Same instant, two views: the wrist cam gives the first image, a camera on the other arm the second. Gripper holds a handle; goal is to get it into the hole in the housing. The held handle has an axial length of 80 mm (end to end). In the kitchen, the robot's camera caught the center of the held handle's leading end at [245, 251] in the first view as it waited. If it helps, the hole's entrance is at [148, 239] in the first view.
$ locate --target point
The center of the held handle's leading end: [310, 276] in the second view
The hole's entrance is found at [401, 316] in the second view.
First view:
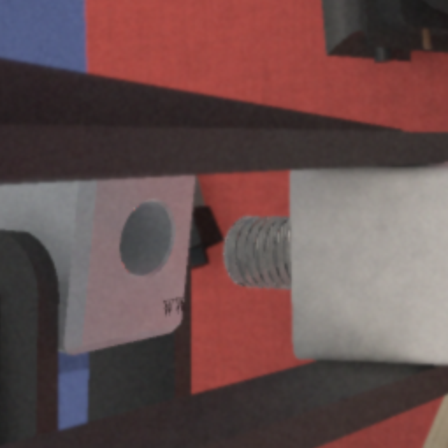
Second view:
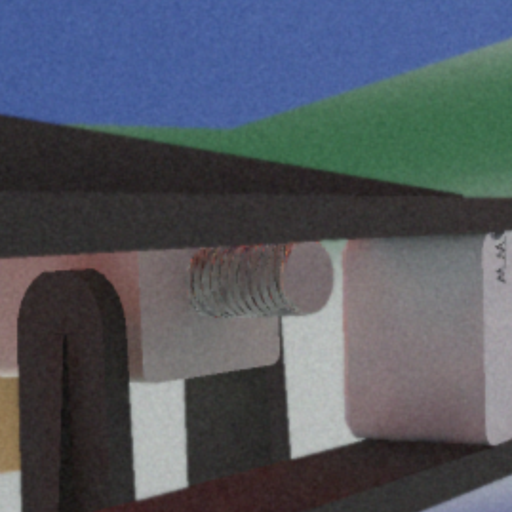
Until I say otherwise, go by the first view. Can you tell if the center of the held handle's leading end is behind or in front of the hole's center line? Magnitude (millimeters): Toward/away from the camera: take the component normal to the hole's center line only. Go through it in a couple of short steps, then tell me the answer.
The first view: tip at [245, 251], hole at [148, 239]
The second view: tip at [310, 276], hole at [401, 316]
Let g be the gap along the axis, d the offset away from the first view's camera, and s the offset downward in the first view
s ≈ -1.0 mm
In the first view it looks 13.0 mm out along the axis: 0.77 g + 0.64 d = 13.0
In the second view it looks -4.8 mm across the axis (down is positive): -0.95 d + 0.3 s = -4.8
Solving: g = 12.9 mm, d = 4.7 mm
Answer: behind, 4.7 mm

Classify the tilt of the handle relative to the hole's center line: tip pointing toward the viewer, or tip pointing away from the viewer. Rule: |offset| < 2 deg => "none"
away

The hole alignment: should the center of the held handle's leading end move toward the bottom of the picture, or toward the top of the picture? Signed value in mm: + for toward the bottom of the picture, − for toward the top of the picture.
1.0

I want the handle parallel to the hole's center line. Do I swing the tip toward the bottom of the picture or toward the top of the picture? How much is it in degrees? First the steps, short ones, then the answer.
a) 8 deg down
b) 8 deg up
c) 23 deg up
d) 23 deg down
Tip at [245, 251]
30 mm back along its center line: [431, 256]
If it were straight, that would be at [435, 290]
The difference has a component of 32.0 px toward the top of the picture
At about 7.9 px/mm, that's 32.0 / 7.9 = 4.1 mm
Its rear end leans asin(4.1 / 30) = 8° that way, so its tip points toward the bottom of the picture
Answer: b
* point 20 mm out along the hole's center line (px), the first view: [266, 263]
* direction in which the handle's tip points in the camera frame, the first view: [-0.89, 0.02, 0.47]
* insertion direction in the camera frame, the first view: [-0.90, -0.13, 0.42]
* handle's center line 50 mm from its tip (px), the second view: [46, 289]
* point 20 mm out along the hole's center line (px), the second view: [263, 314]
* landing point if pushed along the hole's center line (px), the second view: [400, 276]
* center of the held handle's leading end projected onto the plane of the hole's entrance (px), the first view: [171, 236]

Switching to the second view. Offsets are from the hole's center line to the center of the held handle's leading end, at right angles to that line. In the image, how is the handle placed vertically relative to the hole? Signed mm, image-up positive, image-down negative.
+4.8 mm
